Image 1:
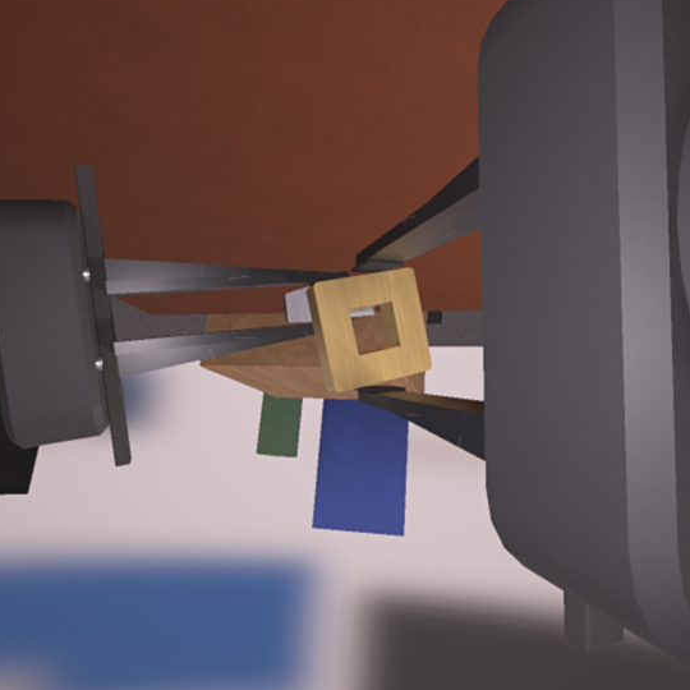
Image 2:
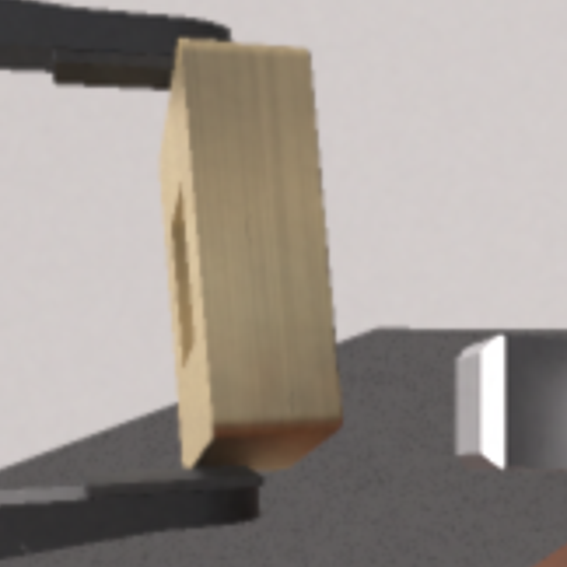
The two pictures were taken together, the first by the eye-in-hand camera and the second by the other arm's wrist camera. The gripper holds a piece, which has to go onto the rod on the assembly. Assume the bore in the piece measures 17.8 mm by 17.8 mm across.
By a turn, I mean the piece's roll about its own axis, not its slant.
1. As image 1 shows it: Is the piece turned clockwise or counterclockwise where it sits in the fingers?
Counterclockwise
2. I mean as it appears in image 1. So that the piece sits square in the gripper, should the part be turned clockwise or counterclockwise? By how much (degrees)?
Clockwise, 11°
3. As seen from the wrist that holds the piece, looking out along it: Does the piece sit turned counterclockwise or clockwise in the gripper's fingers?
Counterclockwise
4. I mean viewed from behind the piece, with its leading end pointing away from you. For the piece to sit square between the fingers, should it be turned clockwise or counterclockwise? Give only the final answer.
Clockwise
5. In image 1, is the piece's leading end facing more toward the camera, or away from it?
Away
